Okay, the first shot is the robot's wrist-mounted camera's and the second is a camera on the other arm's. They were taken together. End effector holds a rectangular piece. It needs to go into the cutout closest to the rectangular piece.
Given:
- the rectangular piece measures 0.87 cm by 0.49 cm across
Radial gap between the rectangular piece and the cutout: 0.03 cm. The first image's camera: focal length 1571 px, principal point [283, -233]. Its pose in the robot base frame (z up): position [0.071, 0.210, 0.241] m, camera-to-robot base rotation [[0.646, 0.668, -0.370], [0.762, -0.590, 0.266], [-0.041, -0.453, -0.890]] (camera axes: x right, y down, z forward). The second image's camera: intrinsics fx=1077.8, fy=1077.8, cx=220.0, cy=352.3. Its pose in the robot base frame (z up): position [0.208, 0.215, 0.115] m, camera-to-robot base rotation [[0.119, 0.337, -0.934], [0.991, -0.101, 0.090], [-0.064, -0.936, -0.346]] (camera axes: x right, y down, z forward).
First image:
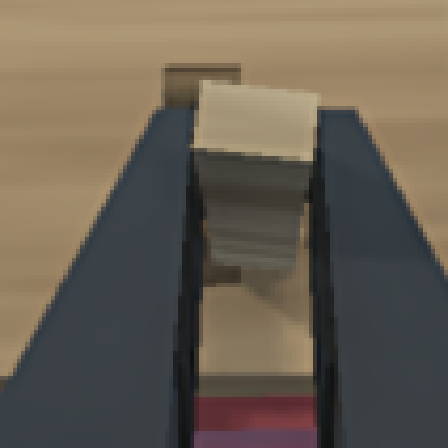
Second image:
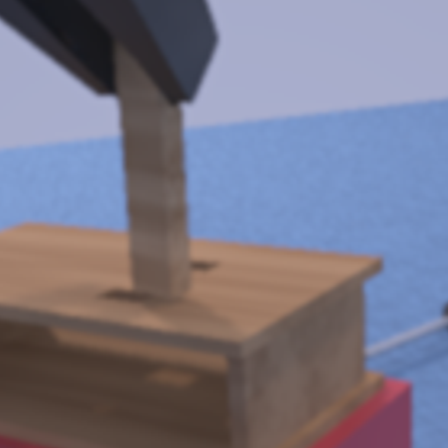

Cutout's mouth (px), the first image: [198, 260]
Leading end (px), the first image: [256, 245]
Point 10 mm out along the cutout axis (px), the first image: [190, 243]
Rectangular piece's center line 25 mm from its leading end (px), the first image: [256, 207]
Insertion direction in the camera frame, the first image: [0.04, 0.45, 0.89]
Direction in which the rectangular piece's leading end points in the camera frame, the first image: [-0.02, 0.42, 0.91]
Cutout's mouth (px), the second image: [126, 295]
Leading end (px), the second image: [162, 289]
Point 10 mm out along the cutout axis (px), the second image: [120, 236]
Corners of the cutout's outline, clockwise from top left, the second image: [94, 297], [114, 287], [159, 293], [138, 303]
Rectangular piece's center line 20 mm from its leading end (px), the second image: [154, 167]
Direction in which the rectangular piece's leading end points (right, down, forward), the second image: [0.04, 0.91, 0.40]
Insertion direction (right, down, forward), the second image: [0.06, 0.94, 0.35]
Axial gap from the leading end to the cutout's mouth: 1.4 mm
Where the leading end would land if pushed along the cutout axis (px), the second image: [162, 297]
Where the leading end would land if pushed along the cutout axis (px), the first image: [256, 247]

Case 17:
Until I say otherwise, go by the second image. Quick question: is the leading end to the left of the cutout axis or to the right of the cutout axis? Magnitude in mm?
5.8 mm right

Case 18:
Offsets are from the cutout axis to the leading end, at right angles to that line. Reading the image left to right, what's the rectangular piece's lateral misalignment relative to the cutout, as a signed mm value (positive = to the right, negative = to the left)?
+5.8 mm

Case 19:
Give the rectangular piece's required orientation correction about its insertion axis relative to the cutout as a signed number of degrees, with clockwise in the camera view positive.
-6°

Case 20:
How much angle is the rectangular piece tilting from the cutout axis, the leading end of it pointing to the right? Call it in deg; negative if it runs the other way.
-1

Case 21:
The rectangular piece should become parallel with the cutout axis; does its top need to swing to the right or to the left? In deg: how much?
1° left

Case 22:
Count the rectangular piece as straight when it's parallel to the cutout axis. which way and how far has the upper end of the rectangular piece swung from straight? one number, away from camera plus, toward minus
-4°

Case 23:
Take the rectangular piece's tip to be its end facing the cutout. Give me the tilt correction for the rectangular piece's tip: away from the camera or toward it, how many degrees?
Toward the camera, 4°

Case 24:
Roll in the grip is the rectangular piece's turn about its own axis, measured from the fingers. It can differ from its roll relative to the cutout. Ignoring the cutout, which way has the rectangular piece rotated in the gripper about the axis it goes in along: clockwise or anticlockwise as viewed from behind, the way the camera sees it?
clockwise

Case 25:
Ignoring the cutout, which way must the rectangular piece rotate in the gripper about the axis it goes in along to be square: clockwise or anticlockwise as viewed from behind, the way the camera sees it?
anticlockwise

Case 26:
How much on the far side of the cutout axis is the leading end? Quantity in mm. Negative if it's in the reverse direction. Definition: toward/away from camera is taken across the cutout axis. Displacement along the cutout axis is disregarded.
-3.0

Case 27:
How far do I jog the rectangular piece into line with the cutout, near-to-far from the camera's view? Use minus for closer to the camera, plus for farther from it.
+3.0 mm

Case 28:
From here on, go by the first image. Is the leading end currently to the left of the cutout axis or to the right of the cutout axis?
Right

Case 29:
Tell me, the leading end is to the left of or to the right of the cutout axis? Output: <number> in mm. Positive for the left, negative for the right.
-6.4

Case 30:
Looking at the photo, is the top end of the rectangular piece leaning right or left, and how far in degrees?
Right, 3°

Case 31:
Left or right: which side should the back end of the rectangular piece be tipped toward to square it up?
Left
